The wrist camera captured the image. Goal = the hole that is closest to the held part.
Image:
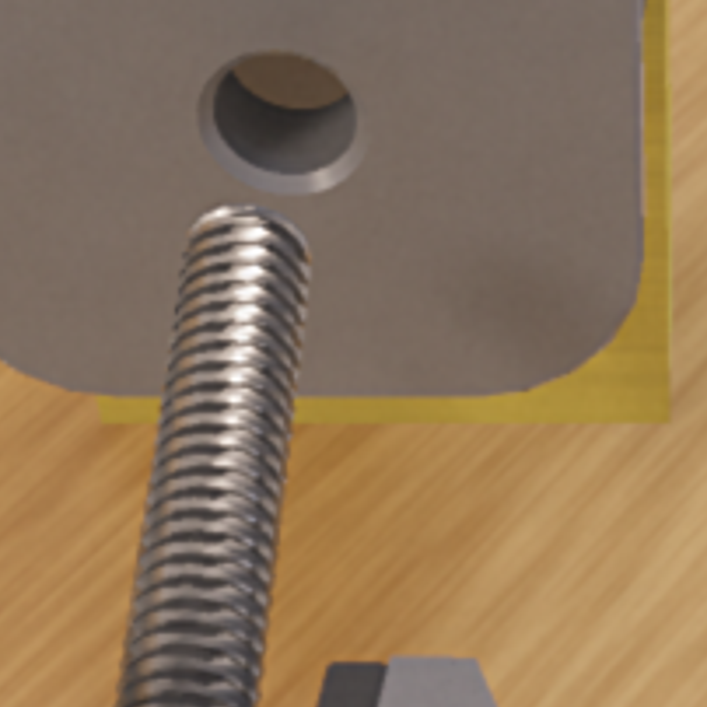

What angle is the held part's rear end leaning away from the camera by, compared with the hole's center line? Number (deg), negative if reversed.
6
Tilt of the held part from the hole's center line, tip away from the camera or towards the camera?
Towards
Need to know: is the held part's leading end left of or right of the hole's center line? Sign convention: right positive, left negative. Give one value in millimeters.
-0.7
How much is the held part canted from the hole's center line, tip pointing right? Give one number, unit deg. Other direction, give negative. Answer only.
-1
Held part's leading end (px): (249, 247)
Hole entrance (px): (283, 123)
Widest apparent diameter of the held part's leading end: 126 px
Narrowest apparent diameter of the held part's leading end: 89 px
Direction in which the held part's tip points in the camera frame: [0.01, -0.83, 0.56]
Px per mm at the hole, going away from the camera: 17.2
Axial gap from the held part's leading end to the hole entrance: 9.7 mm
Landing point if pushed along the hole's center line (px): (269, 122)
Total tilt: 6°
